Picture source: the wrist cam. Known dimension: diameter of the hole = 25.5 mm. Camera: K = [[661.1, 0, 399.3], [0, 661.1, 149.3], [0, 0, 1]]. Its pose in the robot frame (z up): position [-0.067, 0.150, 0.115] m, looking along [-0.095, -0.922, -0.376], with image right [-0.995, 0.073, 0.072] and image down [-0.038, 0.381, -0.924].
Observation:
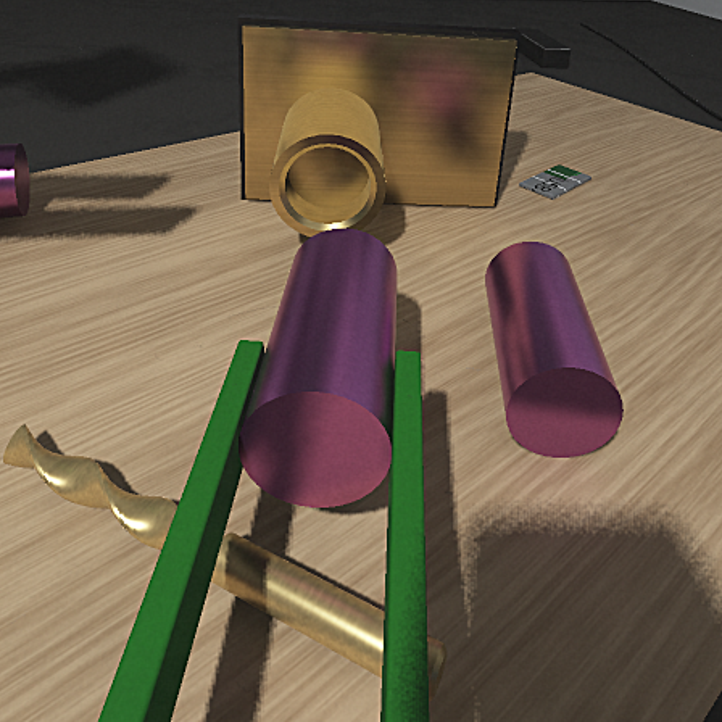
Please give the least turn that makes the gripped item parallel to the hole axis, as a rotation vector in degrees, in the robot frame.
[0, 0, 5]
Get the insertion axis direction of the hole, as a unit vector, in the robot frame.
[0.00, -1.00, 0.00]
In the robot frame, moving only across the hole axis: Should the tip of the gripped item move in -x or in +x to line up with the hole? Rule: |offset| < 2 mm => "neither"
+x
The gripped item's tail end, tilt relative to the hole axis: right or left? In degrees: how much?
Left, 5 degrees
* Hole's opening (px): (327, 188)
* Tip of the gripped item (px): (344, 274)
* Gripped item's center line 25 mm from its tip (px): (332, 344)
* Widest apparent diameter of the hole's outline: 86 px
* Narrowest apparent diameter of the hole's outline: 77 px
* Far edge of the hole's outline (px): (326, 226)
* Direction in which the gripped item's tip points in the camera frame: [0.01, -0.38, 0.93]
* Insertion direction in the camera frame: [-0.07, -0.38, 0.92]
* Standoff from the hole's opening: 45.3 mm
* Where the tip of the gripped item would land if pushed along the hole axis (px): (345, 190)
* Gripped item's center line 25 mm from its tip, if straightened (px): (344, 344)
